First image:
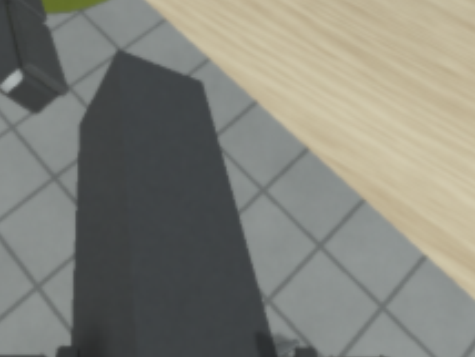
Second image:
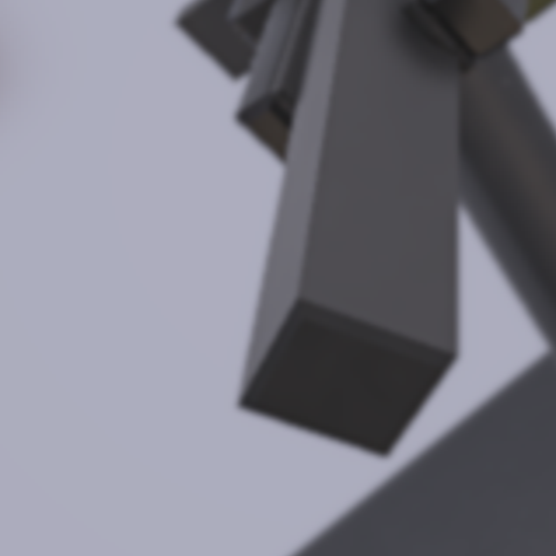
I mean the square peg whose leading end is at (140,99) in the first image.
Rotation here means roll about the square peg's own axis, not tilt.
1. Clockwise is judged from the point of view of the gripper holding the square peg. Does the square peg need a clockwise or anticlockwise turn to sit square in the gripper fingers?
anticlockwise

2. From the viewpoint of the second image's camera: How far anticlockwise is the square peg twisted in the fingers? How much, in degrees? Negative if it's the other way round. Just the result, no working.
26

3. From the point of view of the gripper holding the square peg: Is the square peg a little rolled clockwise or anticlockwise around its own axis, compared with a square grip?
clockwise

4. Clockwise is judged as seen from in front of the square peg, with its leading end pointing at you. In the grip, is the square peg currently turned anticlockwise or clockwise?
anticlockwise
